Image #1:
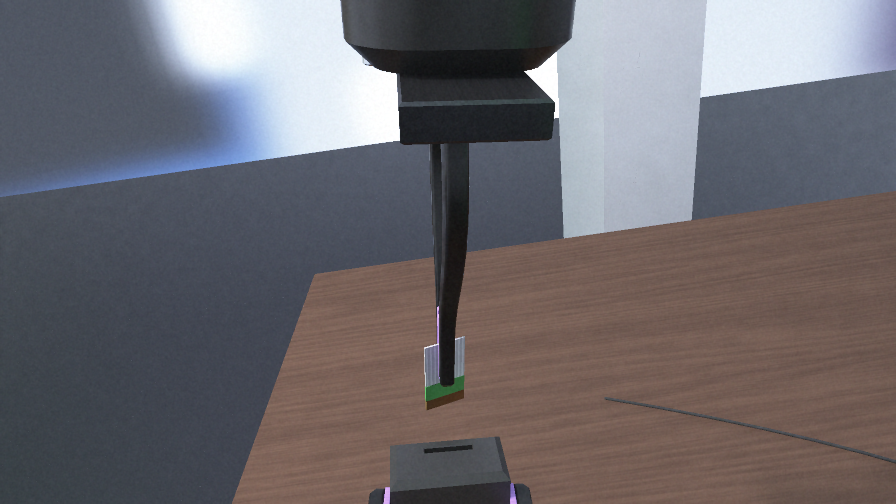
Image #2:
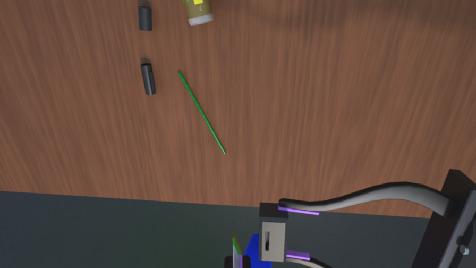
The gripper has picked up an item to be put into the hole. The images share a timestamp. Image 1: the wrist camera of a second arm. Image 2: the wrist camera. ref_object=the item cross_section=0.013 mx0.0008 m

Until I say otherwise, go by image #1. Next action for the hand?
Tilt the item's back end 6.9° to the far side, pivoting on its tip. Roll it 18.2° clockwise, as seen from its back end. Move the item 0.8 mm right and 17.8 mm to the near side. Then guide it straight in.
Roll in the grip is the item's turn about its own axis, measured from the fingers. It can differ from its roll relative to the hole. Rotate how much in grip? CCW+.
-18.2°
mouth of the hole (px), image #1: (448, 448)
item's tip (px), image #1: (444, 403)
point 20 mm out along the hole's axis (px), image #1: (447, 392)
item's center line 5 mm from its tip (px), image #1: (444, 392)
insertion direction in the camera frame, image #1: [0.02, 0.91, 0.40]
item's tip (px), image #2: (237, 240)
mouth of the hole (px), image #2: (267, 241)
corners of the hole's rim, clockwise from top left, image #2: (265, 231), (269, 232), (268, 250), (265, 250)
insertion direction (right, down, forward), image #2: [0.10, -0.38, 0.92]
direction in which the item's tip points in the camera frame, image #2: [-0.02, -0.37, 0.93]
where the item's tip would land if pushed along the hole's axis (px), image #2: (237, 238)
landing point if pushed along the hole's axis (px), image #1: (445, 407)
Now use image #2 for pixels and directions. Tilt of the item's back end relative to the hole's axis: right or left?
right
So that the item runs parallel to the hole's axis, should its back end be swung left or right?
left
